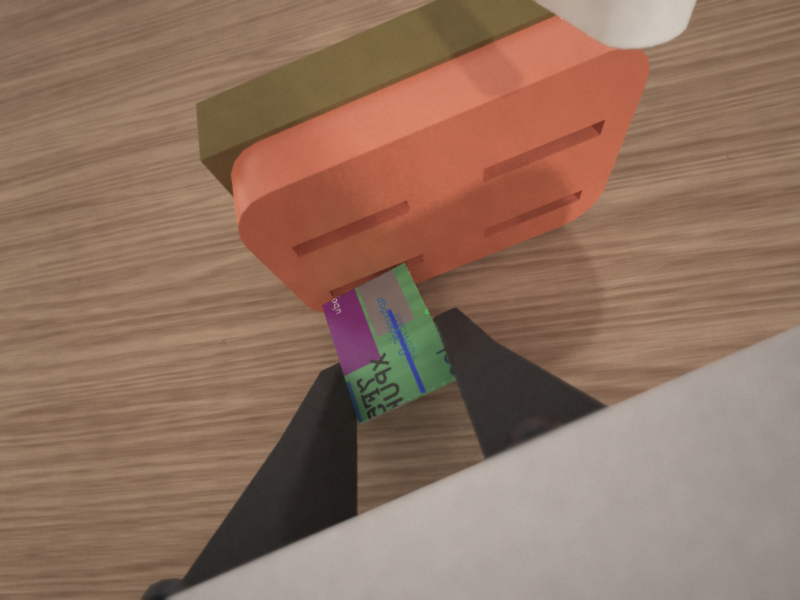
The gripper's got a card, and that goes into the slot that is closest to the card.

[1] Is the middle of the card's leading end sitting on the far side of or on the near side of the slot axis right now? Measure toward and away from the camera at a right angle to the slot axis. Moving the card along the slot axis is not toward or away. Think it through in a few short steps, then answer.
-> Leading end at [364, 285], slot at [377, 276]
Gap along the axis ≈ 0.8 mm
Pushed straight in, it lands at [363, 283]
Its miss has a component of 1.9 px to the far side
Scale that way ≈ 2.1 px/mm
Offset = 1.9 / 2.1 = 0.9 mm
Answer: Far side

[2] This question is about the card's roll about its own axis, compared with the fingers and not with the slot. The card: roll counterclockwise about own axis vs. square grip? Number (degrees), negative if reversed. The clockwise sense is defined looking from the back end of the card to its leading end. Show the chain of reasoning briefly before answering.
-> Across its leading end, its midline runs from [323, 306] to [405, 264]
Square in the fingers, that would run from [323, 306] to [405, 264]
So it's rolled about 0°
Answer: 0

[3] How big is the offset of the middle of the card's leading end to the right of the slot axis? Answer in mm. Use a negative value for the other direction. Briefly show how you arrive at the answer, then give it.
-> Leading end at [364, 285], slot at [377, 276]
Gap along the axis ≈ 0.8 mm
Pushed straight in, it lands at [363, 283]
Its miss has a component of 15.5 px left
Scale that way ≈ 3.88 px/mm
Offset = 15.5 / 3.88 = 4.0 mm
Answer: -4.0

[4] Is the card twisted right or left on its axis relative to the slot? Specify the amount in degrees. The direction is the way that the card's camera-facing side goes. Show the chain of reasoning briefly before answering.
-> Across its leading end, its midline runs from [323, 306] to [405, 264]
Matched to the slot, that would run from [321, 305] to [406, 266]
So it's rolled about 4° left
Answer: Left, 4 degrees

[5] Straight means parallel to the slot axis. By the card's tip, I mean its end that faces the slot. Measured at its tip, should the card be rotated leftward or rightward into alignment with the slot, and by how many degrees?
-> Rightward, 3°

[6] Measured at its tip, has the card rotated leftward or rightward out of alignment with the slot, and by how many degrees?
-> Leftward, 3°
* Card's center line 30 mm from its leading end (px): [406, 392]
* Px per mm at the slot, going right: 3.9
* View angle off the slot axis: 57 degrees
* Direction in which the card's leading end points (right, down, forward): [-0.36, -0.80, 0.49]
